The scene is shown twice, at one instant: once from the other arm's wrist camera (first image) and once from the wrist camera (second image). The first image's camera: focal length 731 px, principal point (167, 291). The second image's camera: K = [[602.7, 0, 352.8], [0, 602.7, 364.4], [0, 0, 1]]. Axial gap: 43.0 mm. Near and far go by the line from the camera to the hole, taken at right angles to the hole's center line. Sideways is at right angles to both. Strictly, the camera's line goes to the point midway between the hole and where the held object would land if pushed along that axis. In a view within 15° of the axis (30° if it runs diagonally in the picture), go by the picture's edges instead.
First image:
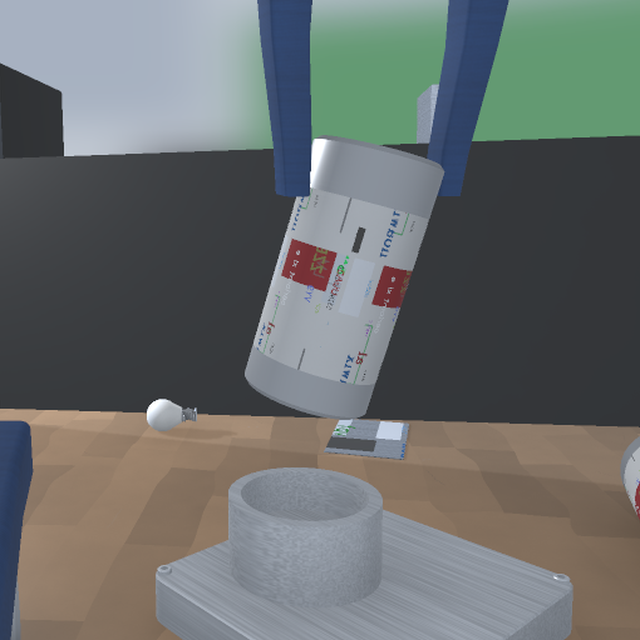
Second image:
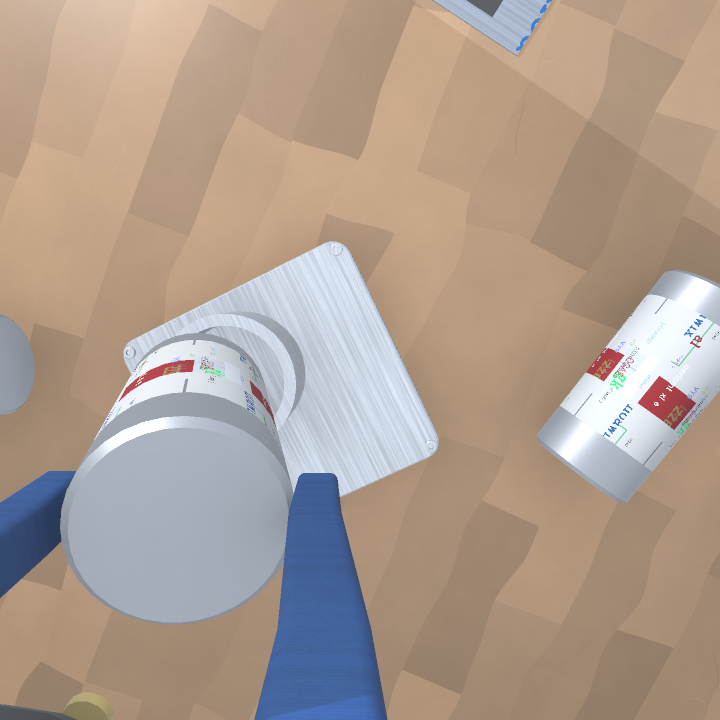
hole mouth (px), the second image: (226, 383)
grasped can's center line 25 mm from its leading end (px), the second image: (196, 417)
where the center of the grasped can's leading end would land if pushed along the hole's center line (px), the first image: (303, 493)
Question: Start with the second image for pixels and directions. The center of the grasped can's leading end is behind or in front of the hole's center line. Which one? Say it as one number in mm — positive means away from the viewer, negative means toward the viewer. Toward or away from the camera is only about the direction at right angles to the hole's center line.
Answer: -0.7
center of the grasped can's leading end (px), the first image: (303, 395)
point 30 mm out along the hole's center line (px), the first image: (303, 426)
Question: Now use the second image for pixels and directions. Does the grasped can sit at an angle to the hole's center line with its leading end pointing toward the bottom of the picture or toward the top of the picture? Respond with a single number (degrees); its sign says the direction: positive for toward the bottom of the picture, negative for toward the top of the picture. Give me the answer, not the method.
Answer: -13
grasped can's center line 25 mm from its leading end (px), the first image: (320, 340)
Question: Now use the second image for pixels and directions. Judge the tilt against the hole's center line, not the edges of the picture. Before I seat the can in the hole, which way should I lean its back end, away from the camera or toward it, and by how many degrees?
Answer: Away from the camera, by 10 degrees.
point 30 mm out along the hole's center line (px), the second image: (207, 394)
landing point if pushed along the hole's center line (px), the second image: (227, 381)
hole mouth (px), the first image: (303, 494)
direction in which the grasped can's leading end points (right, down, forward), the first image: [-0.26, 0.95, 0.17]
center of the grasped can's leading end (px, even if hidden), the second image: (198, 397)
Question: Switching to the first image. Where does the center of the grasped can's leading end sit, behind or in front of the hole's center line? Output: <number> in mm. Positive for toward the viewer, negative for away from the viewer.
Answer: -1.1
